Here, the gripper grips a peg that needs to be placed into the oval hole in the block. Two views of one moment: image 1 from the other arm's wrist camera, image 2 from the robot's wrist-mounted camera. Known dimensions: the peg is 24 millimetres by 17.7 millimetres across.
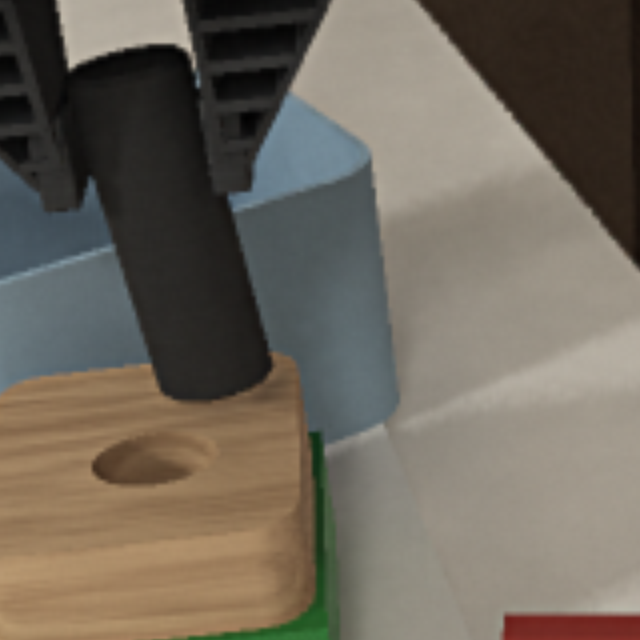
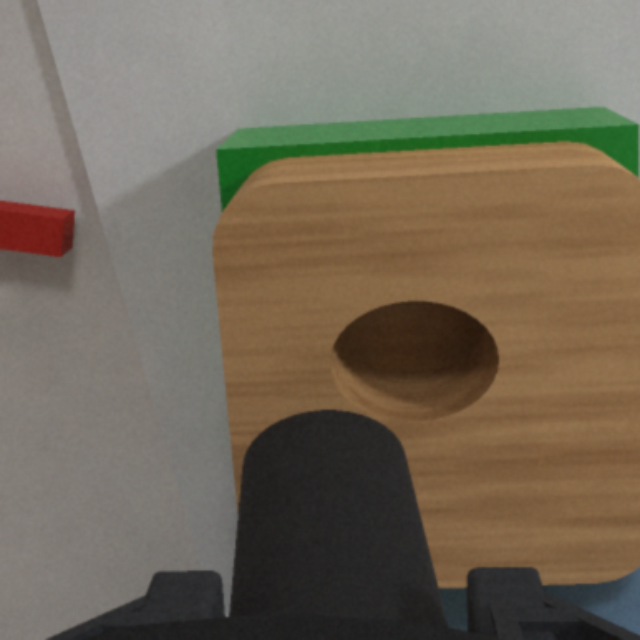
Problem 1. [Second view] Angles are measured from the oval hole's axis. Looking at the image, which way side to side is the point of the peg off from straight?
Left

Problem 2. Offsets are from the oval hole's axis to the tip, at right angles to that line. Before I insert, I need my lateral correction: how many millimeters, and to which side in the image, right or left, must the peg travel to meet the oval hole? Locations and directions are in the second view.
13.1 mm, right

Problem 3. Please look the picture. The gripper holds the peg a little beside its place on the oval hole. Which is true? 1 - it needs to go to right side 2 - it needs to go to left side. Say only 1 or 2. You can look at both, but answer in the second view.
1

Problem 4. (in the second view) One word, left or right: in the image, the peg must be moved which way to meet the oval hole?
right

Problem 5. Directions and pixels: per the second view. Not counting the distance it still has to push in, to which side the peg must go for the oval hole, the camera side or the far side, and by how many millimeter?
To the camera side, 12.4 mm.

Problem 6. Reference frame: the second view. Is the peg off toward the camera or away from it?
away

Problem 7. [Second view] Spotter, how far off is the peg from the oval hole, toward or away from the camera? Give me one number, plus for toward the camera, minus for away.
-12.4 mm
